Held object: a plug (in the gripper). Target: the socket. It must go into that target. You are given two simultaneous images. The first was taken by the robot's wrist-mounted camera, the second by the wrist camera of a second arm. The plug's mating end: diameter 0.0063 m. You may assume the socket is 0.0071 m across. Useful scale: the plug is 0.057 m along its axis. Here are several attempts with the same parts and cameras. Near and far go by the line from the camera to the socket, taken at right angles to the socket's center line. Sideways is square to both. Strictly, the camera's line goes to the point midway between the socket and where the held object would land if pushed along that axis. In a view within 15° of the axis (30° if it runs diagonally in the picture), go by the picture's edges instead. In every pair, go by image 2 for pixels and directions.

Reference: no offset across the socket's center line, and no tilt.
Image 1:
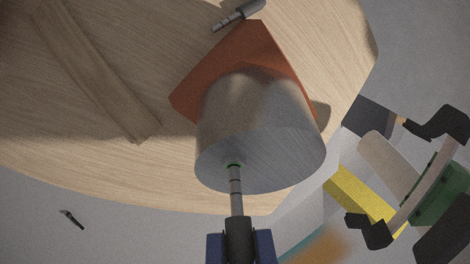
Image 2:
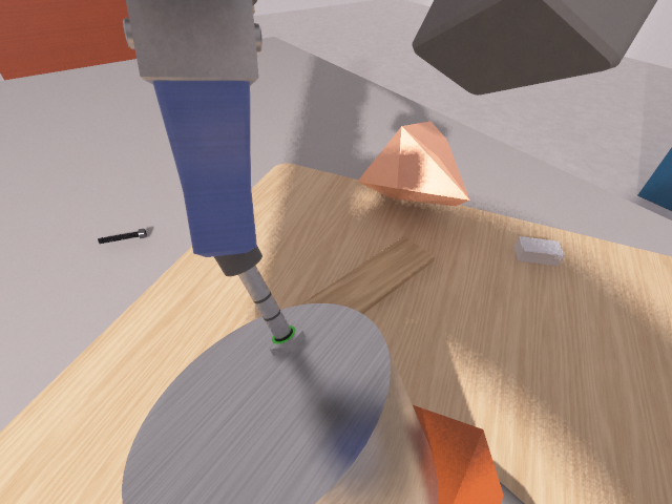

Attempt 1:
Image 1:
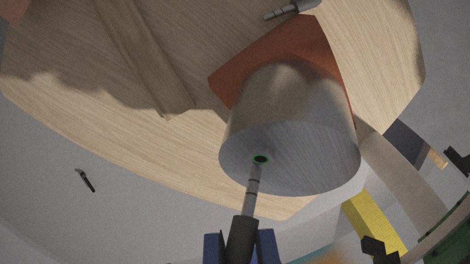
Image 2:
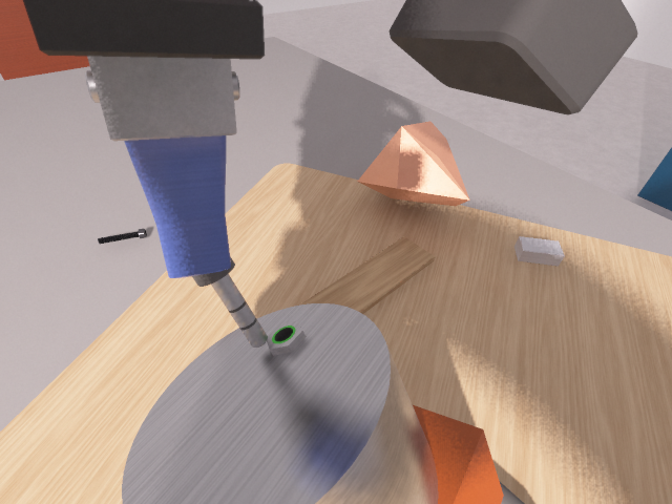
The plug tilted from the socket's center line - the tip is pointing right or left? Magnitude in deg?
1° right

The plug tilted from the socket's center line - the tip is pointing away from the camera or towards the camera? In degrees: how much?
2° towards
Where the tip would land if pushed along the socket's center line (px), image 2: [261, 343]
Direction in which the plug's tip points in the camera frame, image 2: [0.39, 0.83, 0.40]

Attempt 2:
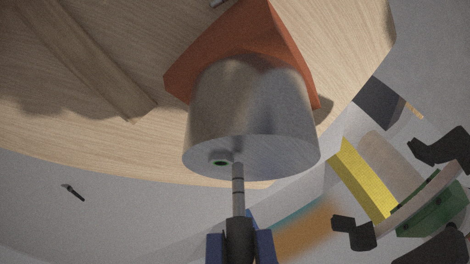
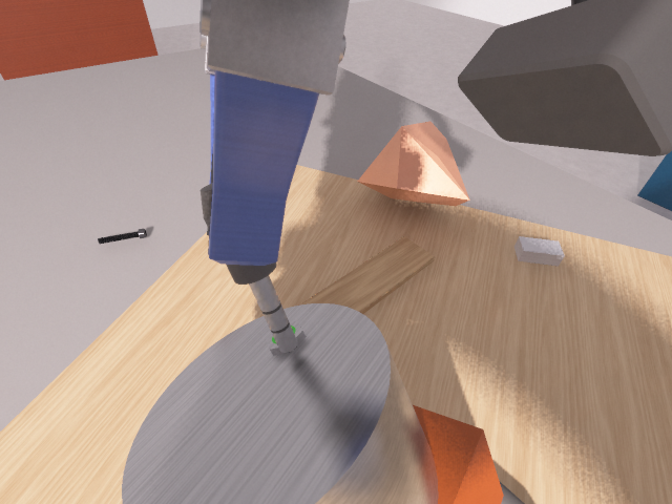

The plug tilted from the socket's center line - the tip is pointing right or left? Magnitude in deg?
4° left

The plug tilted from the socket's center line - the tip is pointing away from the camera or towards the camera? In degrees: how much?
2° away

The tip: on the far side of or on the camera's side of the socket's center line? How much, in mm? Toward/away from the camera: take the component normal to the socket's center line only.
9.2 mm to the camera's side
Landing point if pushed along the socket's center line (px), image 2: [289, 348]
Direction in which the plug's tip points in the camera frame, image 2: [0.28, 0.85, 0.44]

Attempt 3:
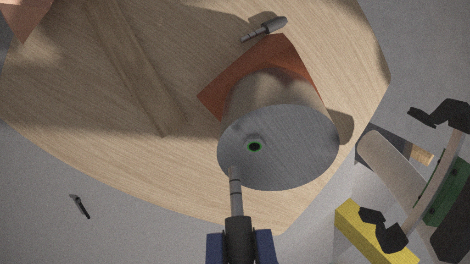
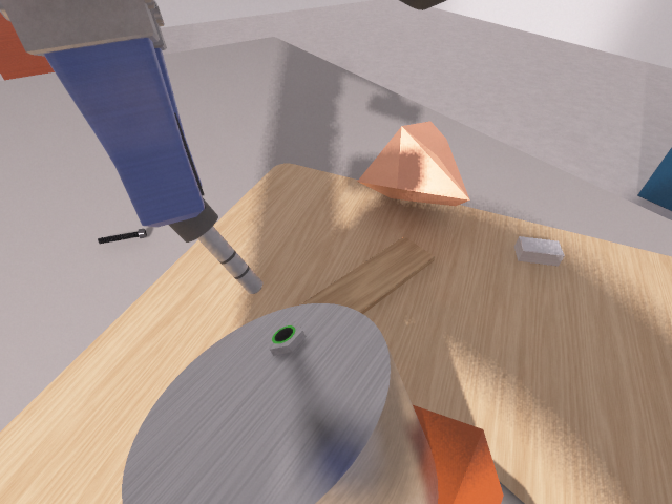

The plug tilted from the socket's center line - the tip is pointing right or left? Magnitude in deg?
11° right

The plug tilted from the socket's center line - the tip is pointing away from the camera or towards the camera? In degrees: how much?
5° away

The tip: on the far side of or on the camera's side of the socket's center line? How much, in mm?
12.1 mm to the far side
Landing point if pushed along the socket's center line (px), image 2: [274, 319]
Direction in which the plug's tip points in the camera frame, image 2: [0.48, 0.70, 0.53]

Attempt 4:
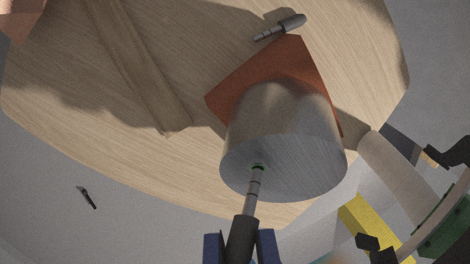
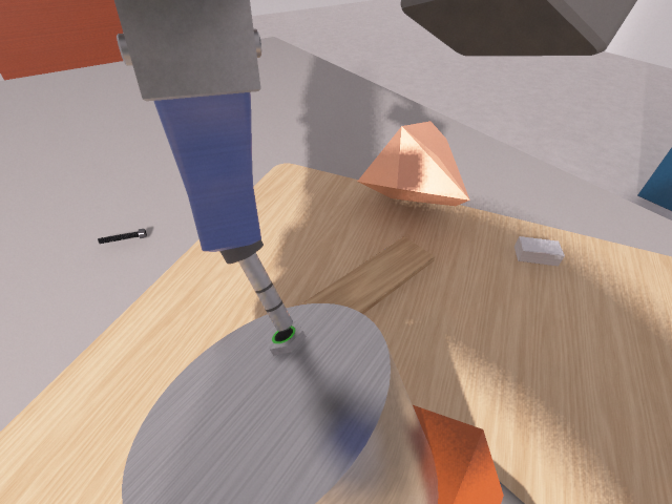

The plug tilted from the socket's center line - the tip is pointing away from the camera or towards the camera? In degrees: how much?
6° towards
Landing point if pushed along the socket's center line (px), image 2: [288, 332]
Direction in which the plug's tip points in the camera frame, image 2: [0.39, 0.86, 0.32]
